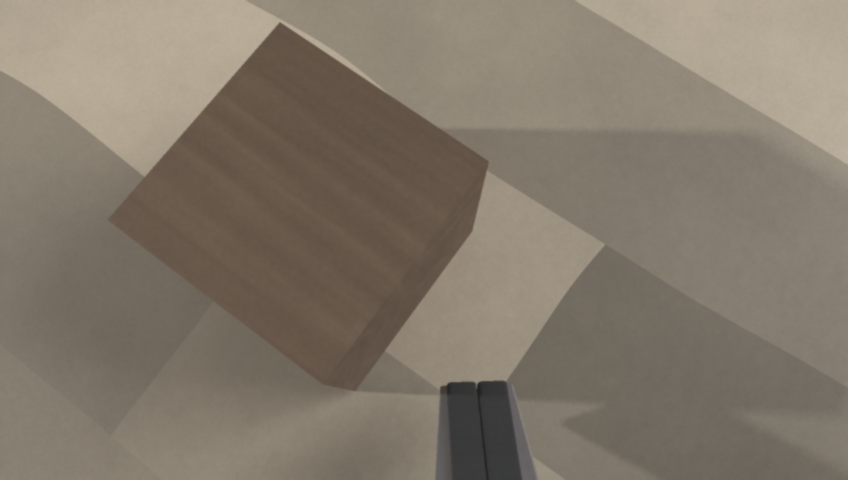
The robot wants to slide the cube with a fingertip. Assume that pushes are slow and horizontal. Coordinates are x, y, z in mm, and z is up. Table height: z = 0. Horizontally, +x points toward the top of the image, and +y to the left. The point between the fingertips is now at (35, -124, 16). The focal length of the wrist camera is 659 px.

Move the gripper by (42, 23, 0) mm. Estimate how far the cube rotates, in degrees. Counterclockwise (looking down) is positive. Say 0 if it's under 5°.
18

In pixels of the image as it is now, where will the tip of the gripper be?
(375, 215)
